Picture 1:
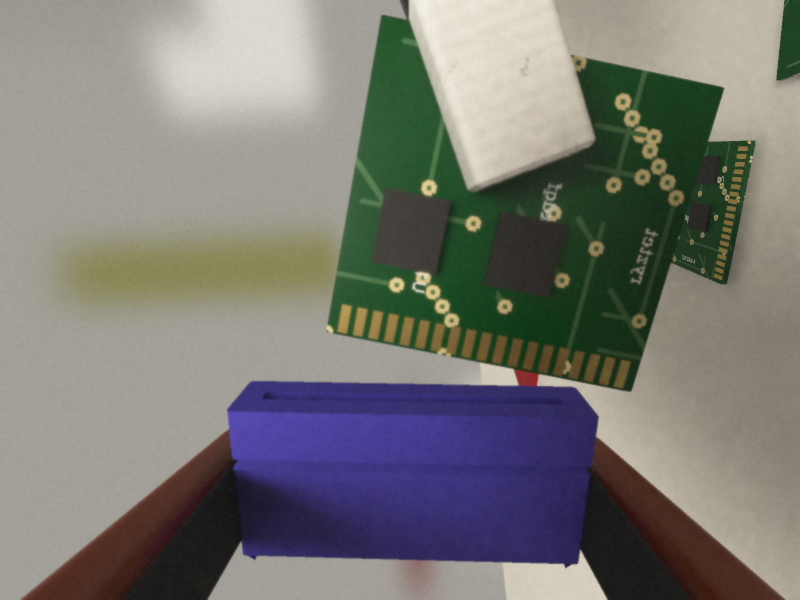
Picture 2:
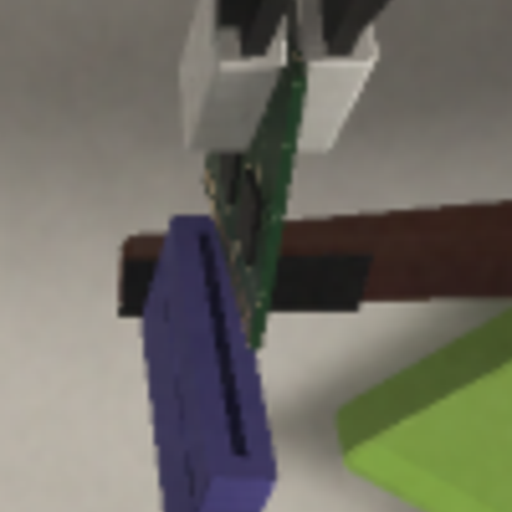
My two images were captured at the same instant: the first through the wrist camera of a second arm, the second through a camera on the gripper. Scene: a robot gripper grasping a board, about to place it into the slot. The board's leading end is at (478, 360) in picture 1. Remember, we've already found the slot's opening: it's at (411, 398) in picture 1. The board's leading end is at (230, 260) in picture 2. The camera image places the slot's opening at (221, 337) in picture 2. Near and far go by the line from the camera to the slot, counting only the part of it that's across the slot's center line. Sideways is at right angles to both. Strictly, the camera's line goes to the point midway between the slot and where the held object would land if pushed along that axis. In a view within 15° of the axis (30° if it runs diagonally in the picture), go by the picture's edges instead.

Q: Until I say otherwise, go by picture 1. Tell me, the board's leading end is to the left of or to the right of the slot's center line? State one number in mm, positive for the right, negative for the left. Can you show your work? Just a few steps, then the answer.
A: Leading end at (478, 360), slot at (411, 398)
Gap along the axis ≈ 5.9 mm
Pushed straight in, it lands at (476, 402)
Its miss has a component of 64.9 px to the right
Scale that way ≈ 7.5 px/mm
Offset = 64.9 / 7.5 = 8.7 mm
Answer: +8.7
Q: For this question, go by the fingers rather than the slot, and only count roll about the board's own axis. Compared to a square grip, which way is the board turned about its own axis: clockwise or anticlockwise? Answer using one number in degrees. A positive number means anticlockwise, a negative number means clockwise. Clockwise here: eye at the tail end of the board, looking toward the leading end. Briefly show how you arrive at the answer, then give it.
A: Across its leading end, its midline runs from (328, 331) to (627, 390)
Square in the fingers, that would run from (328, 331) to (627, 390)
So it's rolled about 0°
Answer: 0
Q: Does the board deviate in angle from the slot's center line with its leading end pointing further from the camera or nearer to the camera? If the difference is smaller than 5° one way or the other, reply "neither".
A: nearer
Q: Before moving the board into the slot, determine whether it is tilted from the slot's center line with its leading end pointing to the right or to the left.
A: left
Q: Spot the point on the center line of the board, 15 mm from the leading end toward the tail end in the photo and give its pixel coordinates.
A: (506, 246)
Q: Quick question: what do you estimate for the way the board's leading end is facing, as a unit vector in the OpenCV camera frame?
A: [-0.20, 0.97, 0.17]
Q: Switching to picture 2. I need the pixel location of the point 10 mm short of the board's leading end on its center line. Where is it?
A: (239, 196)
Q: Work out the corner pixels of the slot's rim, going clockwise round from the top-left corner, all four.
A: (197, 232), (211, 233), (248, 457), (232, 456)
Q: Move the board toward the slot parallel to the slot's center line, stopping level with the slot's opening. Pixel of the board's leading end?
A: (219, 291)
